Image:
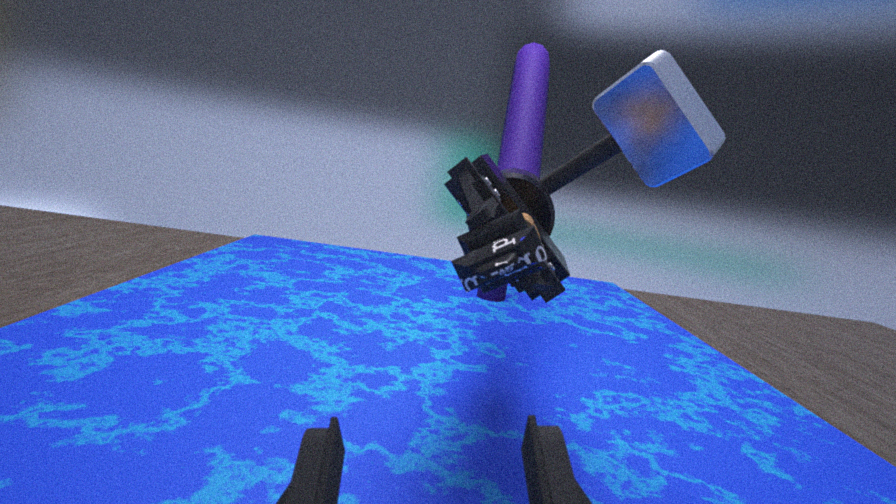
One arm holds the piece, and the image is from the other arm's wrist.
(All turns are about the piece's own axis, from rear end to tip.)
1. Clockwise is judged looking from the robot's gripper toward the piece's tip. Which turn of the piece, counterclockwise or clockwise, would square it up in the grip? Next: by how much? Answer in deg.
clockwise, 12.2°
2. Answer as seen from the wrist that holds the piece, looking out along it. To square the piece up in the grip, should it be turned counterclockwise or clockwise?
clockwise
